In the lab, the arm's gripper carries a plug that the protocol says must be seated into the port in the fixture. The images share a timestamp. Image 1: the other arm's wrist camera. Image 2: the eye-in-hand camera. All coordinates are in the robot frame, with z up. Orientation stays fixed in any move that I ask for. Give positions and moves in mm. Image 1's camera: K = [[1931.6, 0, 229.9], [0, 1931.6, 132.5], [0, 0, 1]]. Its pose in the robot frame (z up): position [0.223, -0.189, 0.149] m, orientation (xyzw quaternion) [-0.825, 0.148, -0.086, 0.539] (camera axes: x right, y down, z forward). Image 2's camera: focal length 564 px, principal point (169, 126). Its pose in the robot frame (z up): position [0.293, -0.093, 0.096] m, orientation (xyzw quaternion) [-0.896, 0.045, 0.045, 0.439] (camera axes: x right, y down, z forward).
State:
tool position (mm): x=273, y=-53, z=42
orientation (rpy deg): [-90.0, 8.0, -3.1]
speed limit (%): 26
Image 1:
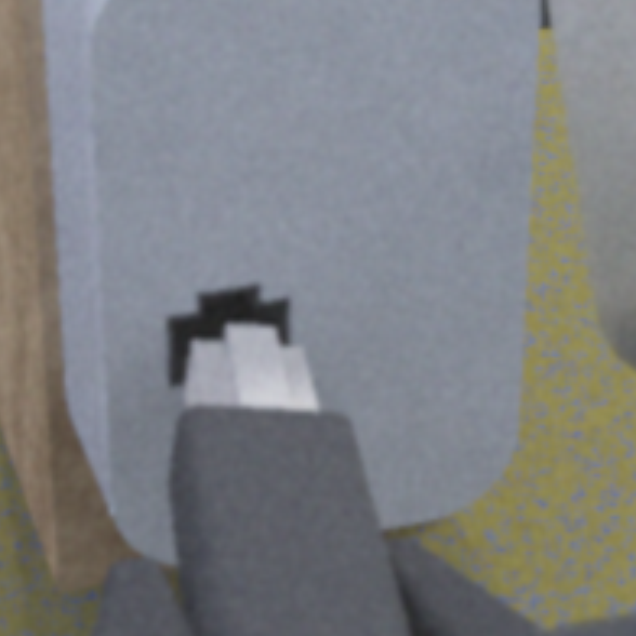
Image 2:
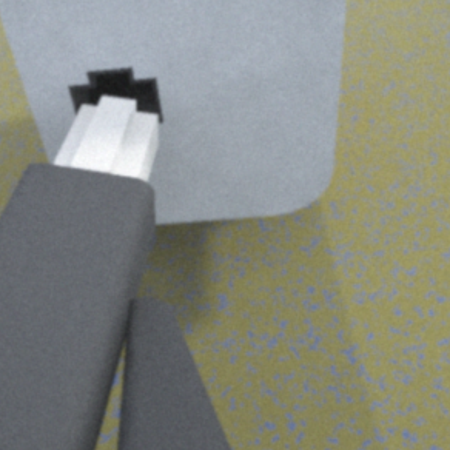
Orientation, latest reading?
[-90.0, 8.0, -3.1]
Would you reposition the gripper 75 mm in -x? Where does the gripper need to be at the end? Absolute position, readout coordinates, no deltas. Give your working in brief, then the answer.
Now at x=273, y=-53, z=42
Move by x=-75, y=0, z=0
x: 273 - 75 = 198
y: -53 + 0 = -53
z: 42 + 0 = 42
=> x=198, y=-53, z=42
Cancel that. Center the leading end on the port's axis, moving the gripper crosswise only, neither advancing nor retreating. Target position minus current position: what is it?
x=-1, y=0, z=2
